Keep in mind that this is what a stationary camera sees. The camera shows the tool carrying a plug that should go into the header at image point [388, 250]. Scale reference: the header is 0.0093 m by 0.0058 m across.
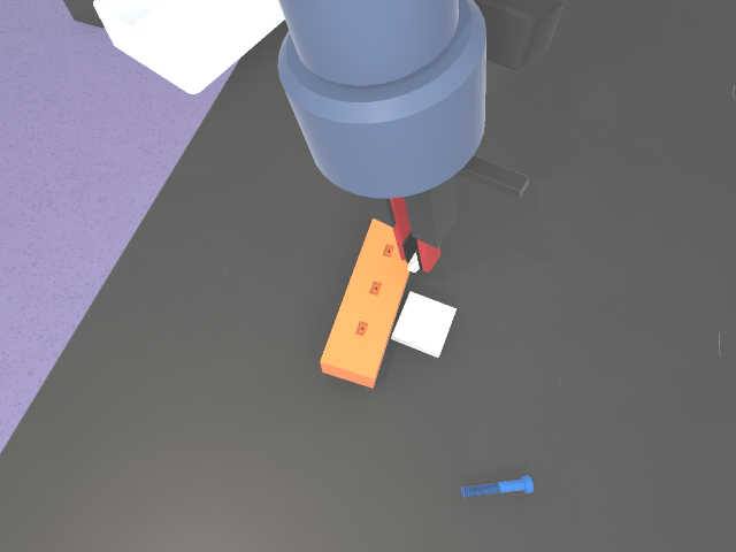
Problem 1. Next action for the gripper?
Tilt the plug's top 16° left, pivoting on its lower end. Twist it 3° clockwise, as seen from its top. Move the plug 17.1 mm left and 9.6 mm away from the camera. Then slide it straight in.
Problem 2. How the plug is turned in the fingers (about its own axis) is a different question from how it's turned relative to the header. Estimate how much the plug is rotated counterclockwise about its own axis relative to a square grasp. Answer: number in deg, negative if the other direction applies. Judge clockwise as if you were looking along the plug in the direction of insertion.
22
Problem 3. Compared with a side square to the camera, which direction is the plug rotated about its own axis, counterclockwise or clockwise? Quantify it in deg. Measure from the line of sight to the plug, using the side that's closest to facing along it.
Counterclockwise, 26°
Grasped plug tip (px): [412, 265]
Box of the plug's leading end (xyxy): [407, 258, 418, 273]
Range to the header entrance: 35.1 cm
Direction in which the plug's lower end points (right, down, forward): [-0.28, 0.36, 0.89]
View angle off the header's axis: 28°
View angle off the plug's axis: 31°
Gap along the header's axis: 2.9 mm
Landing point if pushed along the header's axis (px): [412, 267]
